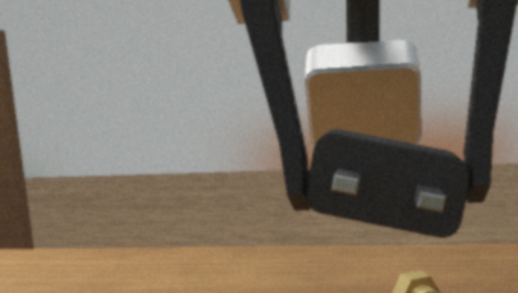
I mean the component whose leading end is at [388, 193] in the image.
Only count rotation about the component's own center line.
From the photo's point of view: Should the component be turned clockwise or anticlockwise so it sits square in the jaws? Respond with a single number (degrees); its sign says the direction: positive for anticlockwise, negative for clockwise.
14
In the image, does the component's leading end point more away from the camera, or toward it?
toward
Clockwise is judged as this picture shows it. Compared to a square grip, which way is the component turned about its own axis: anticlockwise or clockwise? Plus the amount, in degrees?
clockwise, 14 degrees
